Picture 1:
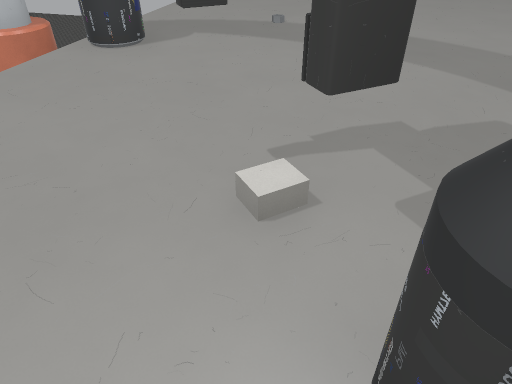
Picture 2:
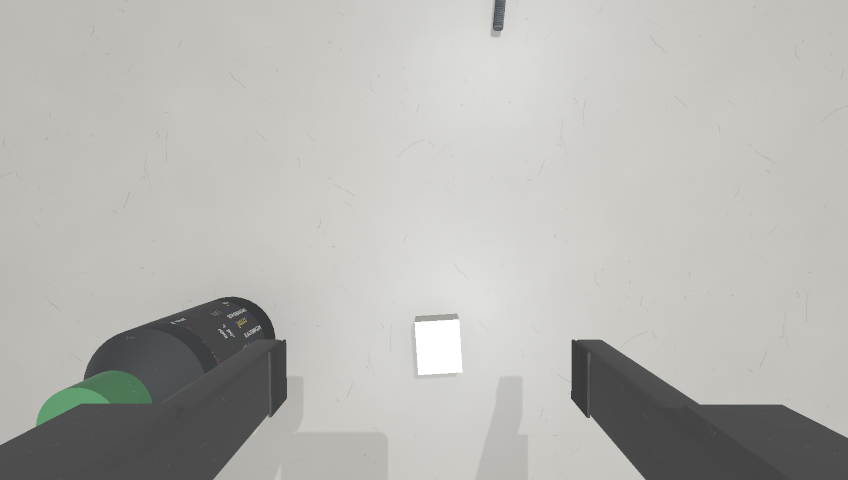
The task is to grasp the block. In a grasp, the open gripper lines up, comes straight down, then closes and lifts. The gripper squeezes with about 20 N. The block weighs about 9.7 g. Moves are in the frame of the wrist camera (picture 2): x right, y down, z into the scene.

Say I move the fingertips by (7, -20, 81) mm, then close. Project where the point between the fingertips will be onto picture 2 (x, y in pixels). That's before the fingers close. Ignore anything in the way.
(438, 290)

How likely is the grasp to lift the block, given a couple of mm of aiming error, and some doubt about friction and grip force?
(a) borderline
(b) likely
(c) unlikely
c
